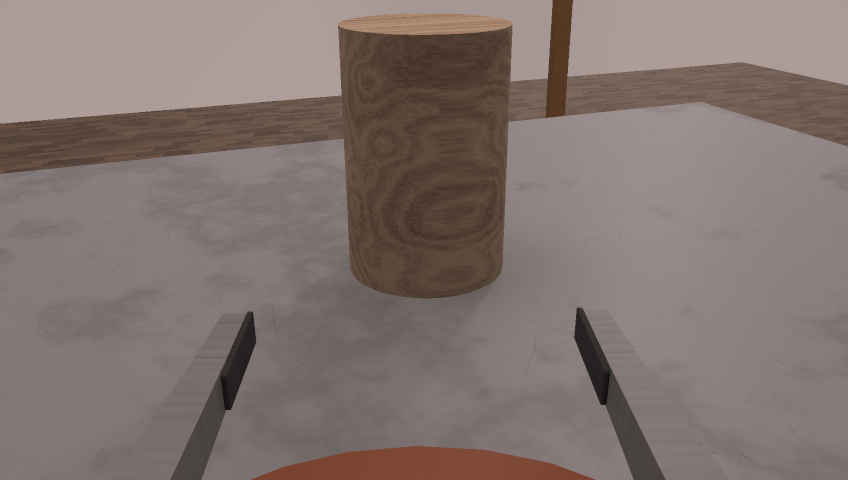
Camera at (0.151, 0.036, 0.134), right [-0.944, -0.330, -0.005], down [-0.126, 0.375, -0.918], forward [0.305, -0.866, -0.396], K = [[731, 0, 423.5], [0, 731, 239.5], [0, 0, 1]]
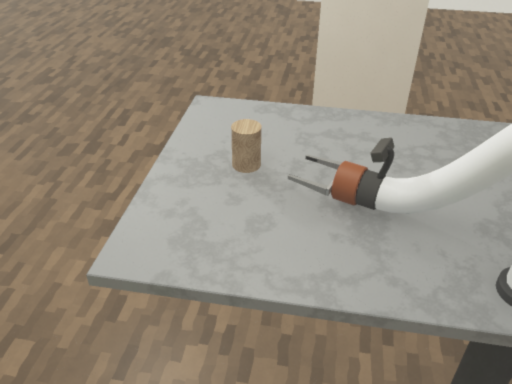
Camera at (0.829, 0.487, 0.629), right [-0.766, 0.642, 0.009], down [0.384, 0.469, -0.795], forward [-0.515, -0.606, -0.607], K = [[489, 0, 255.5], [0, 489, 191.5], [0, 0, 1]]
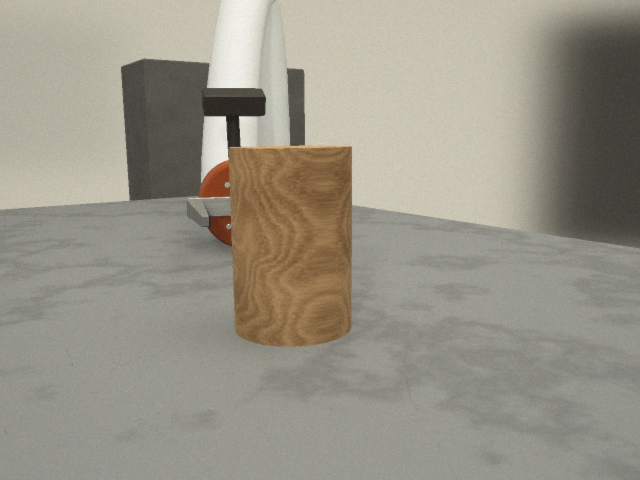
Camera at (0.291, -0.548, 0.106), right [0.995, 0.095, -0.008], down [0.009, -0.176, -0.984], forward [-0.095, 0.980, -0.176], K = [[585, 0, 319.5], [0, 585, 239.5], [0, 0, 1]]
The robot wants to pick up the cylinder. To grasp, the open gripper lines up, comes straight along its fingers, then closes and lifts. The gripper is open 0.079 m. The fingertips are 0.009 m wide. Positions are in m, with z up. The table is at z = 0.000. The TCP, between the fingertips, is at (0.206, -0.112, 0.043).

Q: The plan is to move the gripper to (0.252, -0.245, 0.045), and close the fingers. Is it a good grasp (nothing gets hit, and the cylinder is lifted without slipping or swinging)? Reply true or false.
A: true

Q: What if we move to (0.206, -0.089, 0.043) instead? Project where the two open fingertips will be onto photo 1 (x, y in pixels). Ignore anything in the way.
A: (197, 378) and (559, 373)

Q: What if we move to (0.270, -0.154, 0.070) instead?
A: (135, 151) and (392, 149)

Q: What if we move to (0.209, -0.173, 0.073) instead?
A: (343, 145) and (602, 143)

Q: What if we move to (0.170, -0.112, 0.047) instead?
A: (387, 336) and (730, 332)

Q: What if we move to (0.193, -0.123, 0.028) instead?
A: (324, 363) and (624, 359)

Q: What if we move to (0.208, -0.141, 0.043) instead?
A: (302, 275) and (582, 272)
